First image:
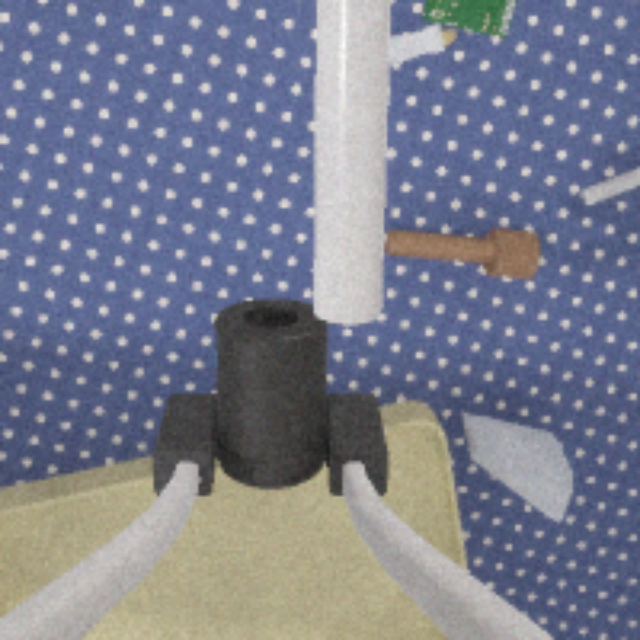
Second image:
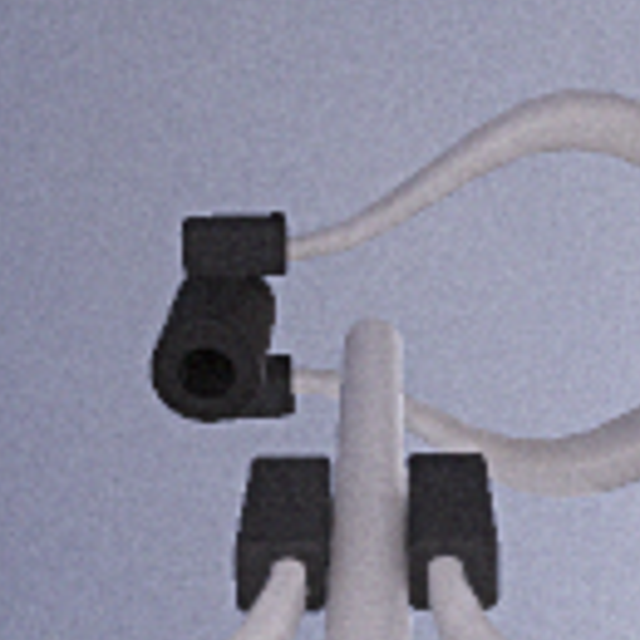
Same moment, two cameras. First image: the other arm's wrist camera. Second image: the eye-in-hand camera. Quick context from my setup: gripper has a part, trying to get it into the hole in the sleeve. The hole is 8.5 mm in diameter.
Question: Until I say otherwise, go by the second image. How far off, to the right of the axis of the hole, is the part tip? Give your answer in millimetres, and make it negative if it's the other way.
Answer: 22.2
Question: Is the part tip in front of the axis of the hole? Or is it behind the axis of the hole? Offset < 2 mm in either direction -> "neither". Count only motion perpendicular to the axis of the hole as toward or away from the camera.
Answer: In front
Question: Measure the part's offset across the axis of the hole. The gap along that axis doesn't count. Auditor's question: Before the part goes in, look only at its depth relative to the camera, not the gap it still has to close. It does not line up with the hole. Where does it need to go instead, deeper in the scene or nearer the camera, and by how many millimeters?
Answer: Deeper in the scene, 13.7 mm
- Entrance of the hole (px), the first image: [271, 316]
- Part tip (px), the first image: [347, 311]
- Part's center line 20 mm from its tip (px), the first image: [351, 138]
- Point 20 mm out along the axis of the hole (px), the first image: [270, 184]
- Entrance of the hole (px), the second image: [206, 373]
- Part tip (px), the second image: [372, 343]
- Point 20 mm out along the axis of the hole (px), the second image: [185, 444]
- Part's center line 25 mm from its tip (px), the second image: [370, 438]
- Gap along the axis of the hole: 10.1 mm
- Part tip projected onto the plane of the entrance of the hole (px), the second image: [372, 312]
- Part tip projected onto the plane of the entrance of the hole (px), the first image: [346, 392]
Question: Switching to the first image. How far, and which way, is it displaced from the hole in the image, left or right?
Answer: 9.8 mm right
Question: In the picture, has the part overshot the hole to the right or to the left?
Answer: It has overshot to the right.
